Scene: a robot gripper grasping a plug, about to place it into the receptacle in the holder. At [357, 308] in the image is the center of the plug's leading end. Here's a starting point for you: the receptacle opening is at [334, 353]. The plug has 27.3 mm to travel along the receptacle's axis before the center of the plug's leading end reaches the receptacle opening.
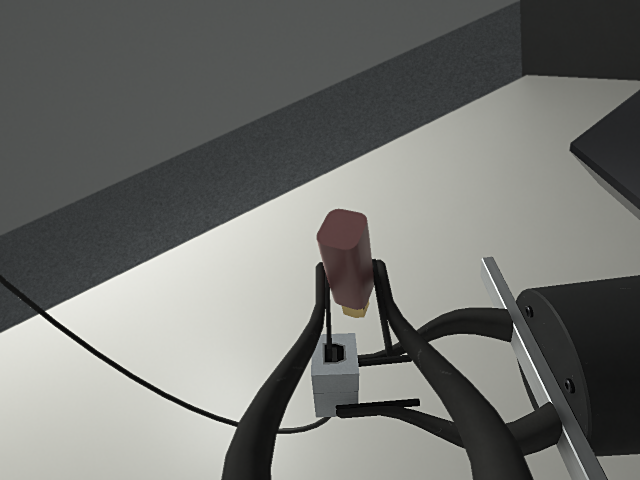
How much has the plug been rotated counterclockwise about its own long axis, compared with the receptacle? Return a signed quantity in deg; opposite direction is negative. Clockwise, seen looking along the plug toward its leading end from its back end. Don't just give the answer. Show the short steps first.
Across its leading end, its midline runs from [347, 305] to [366, 310]
Matched to the receptacle, that would run from [347, 309] to [367, 306]
So it's rolled about 26° clockwise
Answer: -26
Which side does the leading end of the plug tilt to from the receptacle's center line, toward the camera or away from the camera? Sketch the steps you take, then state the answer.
Leading end at [357, 308]
30 mm back along its center line: [347, 259]
If it were straight, that would be at [358, 241]
The difference has a component of 15.1 px toward the camera
At about 2.12 px/mm, that's 15.1 / 2.12 = 7.1 mm
Its back end leans asin(7.1 / 30) = 14° that way, so its leading end points away from the camera
Answer: Away
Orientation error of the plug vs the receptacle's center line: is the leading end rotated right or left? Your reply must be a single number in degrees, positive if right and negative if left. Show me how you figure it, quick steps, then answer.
Leading end at [357, 308]
30 mm back along its center line: [347, 259]
If it were straight, that would be at [358, 241]
The difference has a component of 11.3 px left
At about 3.34 px/mm, that's 11.3 / 3.34 = 3.4 mm
Its back end leans asin(3.4 / 30) = 7° that way, so its leading end points right
Answer: 7
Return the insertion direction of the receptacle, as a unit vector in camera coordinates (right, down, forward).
[0.04, 0.78, 0.62]
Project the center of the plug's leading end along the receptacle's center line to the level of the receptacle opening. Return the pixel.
[356, 353]
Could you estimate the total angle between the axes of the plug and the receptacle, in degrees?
15°
